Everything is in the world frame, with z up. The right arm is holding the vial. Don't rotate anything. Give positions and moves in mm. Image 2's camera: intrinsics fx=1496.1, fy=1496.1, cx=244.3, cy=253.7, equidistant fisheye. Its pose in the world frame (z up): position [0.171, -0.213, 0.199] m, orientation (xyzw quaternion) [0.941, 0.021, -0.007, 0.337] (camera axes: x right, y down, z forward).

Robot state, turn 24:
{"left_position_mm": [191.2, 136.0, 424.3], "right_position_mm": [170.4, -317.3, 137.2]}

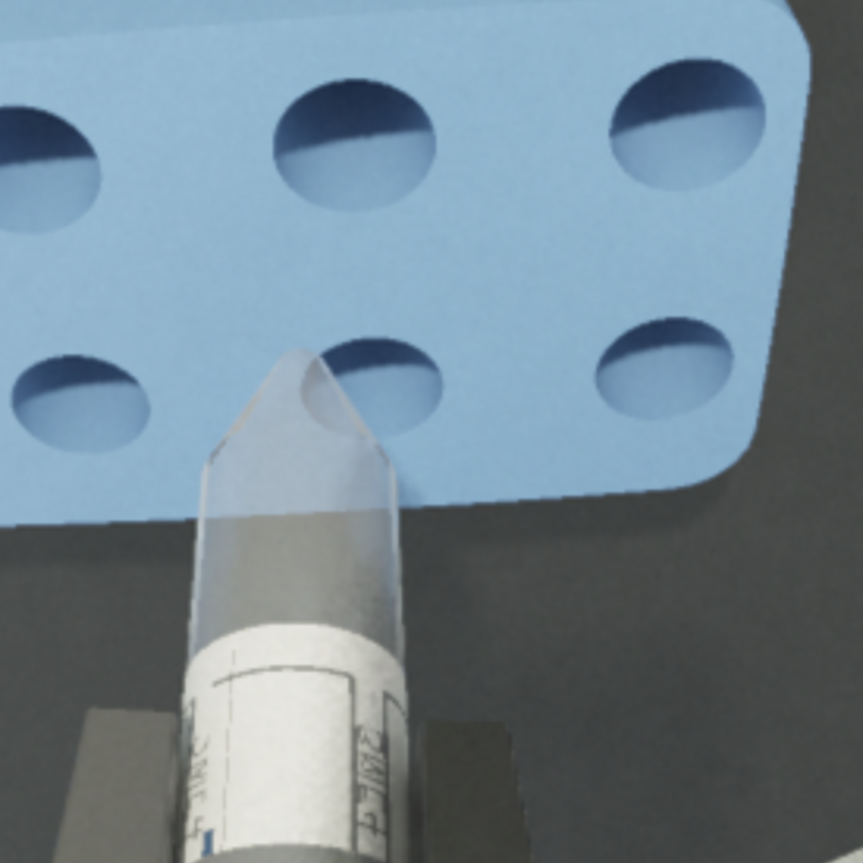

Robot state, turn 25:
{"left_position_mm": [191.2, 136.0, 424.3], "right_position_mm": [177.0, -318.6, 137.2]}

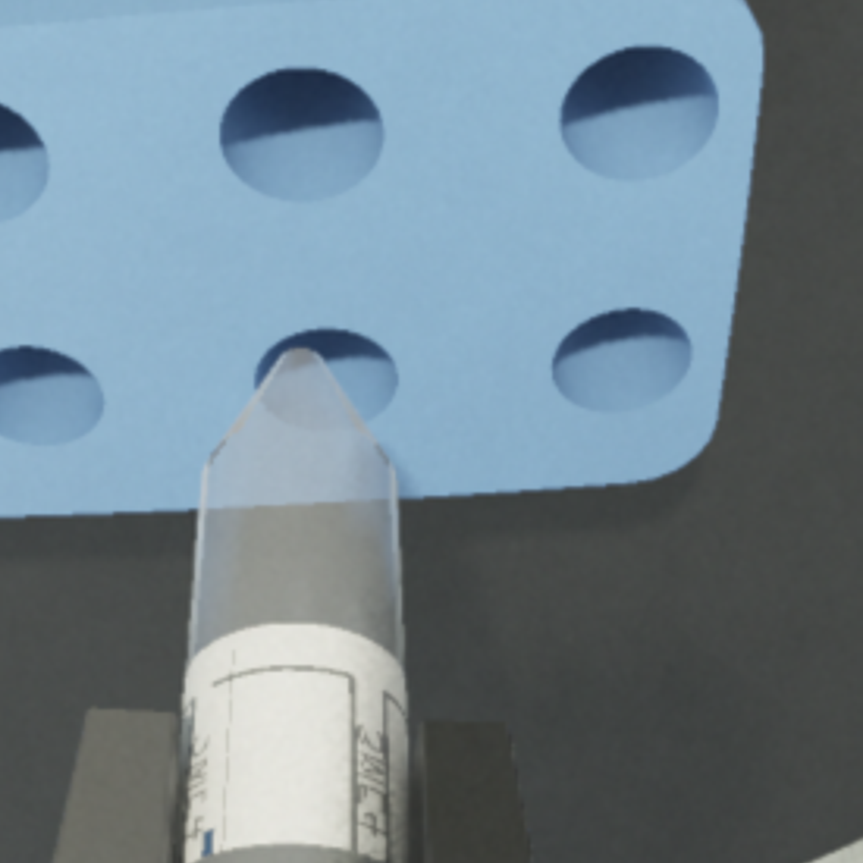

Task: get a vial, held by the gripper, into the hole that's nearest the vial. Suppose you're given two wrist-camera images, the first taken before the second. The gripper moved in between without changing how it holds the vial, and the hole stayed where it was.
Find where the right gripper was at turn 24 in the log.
[170.4, -317.3, 137.2]
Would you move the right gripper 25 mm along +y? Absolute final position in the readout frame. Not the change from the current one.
[177.0, -293.6, 137.2]
